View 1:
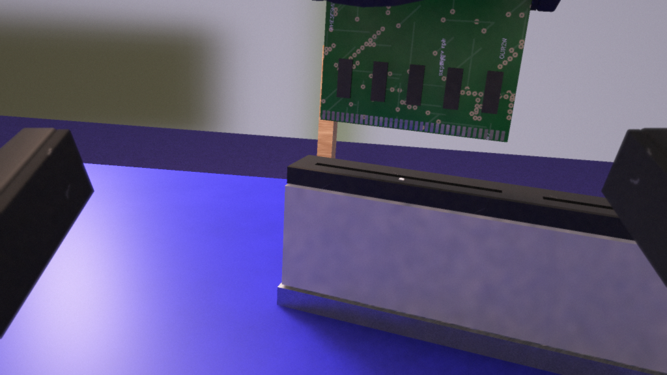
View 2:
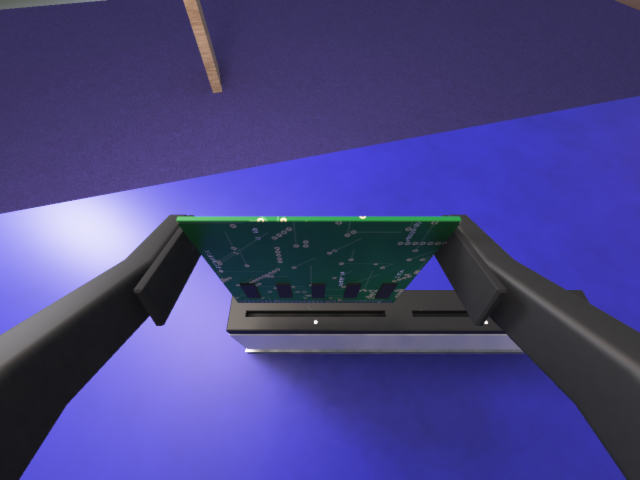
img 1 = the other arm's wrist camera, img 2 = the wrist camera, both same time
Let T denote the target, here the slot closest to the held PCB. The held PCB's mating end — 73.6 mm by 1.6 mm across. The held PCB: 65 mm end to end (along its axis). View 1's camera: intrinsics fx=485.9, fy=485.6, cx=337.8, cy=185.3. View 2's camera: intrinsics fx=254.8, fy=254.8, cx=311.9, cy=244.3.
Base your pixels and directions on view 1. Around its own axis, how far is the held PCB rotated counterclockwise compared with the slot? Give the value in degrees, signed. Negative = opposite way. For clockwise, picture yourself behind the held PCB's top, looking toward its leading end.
0
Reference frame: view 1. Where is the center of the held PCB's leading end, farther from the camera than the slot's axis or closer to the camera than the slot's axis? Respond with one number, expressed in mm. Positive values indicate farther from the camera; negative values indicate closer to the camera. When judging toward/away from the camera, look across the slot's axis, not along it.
0.2
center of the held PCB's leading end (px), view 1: (408, 130)
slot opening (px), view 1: (403, 176)
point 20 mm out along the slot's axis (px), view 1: (409, 127)
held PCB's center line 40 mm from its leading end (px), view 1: (420, 22)
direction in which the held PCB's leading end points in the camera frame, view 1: [-0.07, 0.95, 0.29]
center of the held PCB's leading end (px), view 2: (315, 301)
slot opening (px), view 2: (315, 313)
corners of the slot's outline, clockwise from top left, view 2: (246, 310), (385, 310), (386, 317), (245, 317)
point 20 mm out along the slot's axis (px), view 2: (316, 301)
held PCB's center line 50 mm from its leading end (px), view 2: (317, 248)
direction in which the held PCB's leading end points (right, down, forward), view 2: [0.00, 0.52, 0.85]
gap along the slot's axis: 19.0 mm
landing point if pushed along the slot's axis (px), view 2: (315, 313)
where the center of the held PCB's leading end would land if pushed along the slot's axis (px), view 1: (403, 176)
